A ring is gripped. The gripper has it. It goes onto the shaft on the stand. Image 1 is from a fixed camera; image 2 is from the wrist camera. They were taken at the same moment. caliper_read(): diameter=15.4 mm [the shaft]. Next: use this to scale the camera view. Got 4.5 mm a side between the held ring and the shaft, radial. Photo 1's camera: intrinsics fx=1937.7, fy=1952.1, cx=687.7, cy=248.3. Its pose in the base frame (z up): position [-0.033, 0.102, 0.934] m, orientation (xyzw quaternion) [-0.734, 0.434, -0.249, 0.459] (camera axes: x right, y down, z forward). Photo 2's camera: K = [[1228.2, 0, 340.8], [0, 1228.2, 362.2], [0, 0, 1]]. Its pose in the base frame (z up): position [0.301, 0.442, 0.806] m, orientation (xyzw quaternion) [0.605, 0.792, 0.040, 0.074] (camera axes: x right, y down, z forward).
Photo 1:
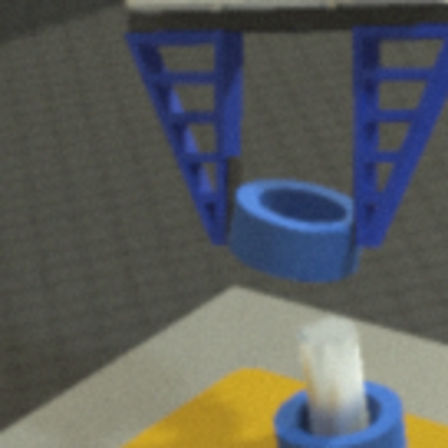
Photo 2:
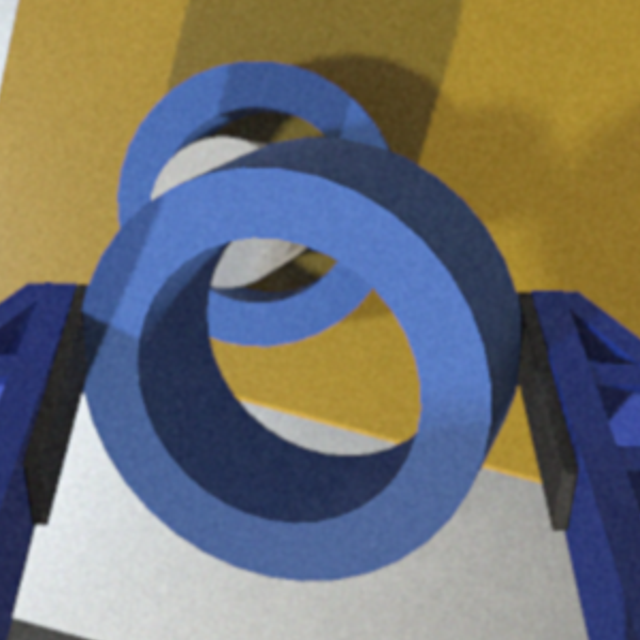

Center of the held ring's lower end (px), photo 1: (293, 254)
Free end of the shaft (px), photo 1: (327, 331)
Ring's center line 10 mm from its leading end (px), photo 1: (299, 221)
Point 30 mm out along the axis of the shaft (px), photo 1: (313, 231)
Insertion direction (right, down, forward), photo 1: [0.03, 0.89, 0.45]
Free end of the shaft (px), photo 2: (223, 213)
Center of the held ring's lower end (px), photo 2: (331, 331)
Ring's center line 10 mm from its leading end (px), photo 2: (293, 367)
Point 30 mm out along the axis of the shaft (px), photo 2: (161, 225)
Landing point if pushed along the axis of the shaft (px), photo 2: (343, 310)
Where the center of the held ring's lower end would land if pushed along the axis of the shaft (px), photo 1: (300, 309)

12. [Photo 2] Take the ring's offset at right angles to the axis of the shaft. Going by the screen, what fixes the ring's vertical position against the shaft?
Bring it higher

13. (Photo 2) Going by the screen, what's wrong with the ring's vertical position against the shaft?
It's low

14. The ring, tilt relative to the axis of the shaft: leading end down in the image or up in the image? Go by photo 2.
Up

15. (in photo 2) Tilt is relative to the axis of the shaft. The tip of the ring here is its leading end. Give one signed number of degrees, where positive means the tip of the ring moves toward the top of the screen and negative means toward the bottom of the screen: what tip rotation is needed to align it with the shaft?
-11

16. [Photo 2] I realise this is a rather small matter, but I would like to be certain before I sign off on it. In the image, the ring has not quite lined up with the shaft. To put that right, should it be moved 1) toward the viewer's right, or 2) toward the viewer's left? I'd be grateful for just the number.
2

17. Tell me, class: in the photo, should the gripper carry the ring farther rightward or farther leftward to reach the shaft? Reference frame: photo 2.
It should carry it farther leftward.

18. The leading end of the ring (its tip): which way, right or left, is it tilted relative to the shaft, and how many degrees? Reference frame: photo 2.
Right, 14°

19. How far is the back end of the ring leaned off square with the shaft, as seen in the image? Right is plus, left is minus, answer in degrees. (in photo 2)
-14°

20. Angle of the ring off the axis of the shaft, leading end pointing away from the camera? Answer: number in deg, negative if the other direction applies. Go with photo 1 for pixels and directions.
-3

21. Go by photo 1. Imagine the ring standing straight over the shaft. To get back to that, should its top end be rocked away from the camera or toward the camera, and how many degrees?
Toward the camera, 3 degrees.

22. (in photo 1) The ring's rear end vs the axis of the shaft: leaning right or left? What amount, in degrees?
Right, 18°

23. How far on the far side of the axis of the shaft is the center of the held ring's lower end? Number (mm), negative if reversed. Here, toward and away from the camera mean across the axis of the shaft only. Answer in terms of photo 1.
15

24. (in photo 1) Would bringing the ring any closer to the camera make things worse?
No
